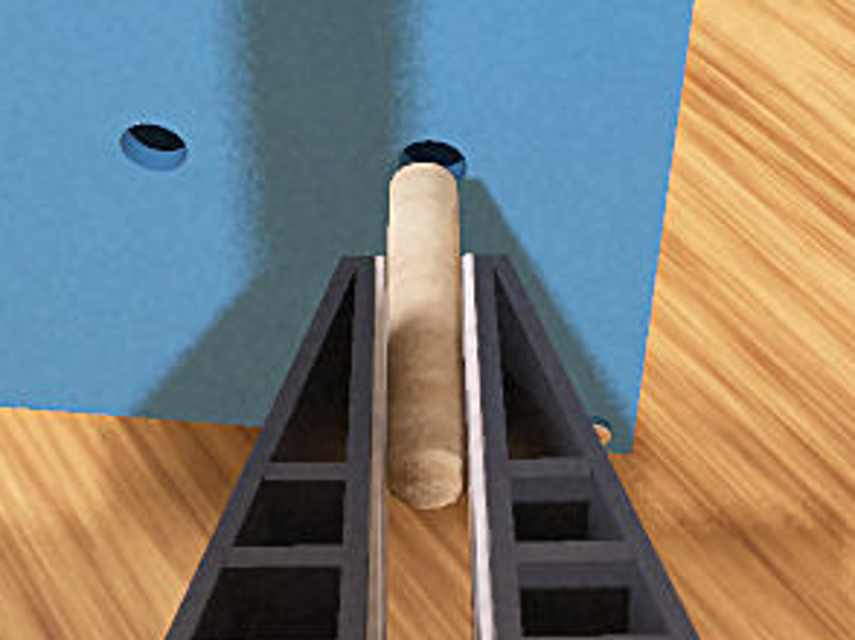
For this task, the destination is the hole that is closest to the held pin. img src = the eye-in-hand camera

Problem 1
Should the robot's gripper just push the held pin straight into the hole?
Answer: Not yet. Tilt the held pin's tail end 5 degrees left and 11 degrees to the far side, pivoting on its tip. Move the held pin 1 mm right and 4 mm to the far side. Then slide it straight in.
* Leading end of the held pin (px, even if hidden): [423, 186]
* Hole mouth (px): [432, 164]
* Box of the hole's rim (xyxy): [397, 140, 466, 188]
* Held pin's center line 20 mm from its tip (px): [425, 319]
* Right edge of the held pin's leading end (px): [450, 188]
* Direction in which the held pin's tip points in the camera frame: [-0.01, -0.57, 0.82]
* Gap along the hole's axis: 7 mm
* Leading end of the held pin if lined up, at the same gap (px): [426, 212]
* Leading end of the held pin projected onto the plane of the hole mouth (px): [429, 138]
